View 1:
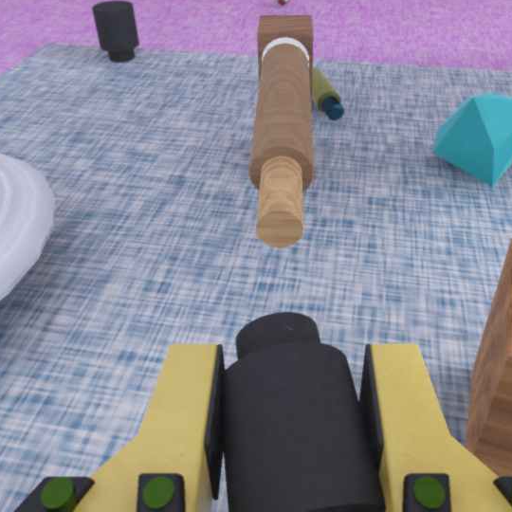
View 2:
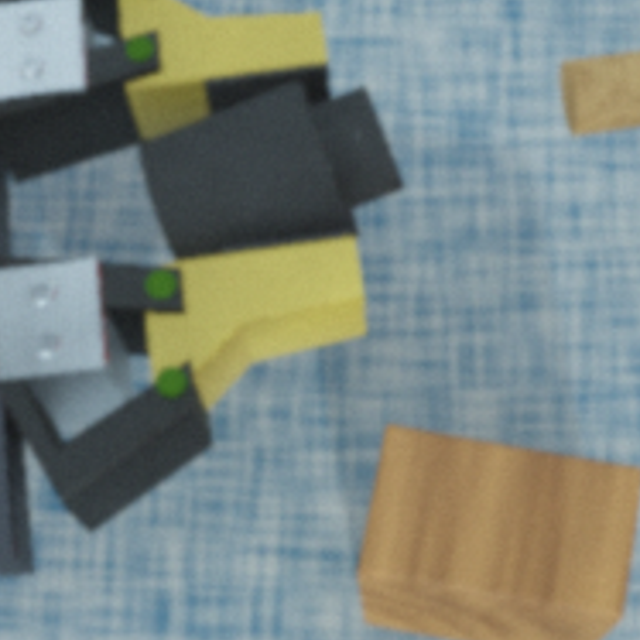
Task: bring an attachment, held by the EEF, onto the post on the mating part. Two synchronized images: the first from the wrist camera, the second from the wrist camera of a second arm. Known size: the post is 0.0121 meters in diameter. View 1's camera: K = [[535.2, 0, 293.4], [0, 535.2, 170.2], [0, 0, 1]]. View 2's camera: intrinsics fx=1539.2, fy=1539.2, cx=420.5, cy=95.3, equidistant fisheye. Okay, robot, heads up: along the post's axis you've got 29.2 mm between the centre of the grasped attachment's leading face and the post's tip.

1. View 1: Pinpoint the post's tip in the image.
(279, 229)
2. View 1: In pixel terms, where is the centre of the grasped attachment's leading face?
(276, 334)
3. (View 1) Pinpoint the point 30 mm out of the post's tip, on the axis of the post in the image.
(276, 322)
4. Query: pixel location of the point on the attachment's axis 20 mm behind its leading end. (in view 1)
(293, 429)
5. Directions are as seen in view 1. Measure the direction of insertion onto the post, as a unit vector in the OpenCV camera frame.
[0.00, -0.56, 0.83]
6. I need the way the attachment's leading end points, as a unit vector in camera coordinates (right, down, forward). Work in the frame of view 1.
[-0.18, -0.67, 0.72]
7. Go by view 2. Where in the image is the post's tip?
(568, 98)
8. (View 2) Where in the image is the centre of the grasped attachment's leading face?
(385, 136)
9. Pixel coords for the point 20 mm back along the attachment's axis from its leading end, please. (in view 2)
(269, 182)
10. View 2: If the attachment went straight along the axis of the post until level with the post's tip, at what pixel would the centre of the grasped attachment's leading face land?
(565, 112)
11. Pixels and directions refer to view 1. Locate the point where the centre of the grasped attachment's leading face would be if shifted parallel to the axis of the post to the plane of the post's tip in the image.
(279, 243)
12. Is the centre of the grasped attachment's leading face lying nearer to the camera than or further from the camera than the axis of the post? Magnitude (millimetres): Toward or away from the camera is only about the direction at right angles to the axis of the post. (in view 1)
5 mm further
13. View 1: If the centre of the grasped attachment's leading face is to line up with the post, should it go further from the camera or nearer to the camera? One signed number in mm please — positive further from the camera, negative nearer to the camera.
-5
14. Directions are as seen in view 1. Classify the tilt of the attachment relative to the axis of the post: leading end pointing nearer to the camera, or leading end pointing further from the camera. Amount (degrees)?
9° nearer
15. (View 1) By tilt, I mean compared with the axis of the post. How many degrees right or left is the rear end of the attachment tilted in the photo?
11° right.
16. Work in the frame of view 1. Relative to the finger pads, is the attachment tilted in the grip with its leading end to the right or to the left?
Left
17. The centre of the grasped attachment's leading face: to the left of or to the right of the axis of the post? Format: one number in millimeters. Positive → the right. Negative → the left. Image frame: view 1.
0
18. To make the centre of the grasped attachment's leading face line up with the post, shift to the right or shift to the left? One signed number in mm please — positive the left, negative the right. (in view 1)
0
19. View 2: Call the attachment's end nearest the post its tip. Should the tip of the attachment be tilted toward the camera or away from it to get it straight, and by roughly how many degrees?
Away from the camera, 4°
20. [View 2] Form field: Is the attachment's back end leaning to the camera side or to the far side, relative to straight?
The back end leans 4° to the far side.
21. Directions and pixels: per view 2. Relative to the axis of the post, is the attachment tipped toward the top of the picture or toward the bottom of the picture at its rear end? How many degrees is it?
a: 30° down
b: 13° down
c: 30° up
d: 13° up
b
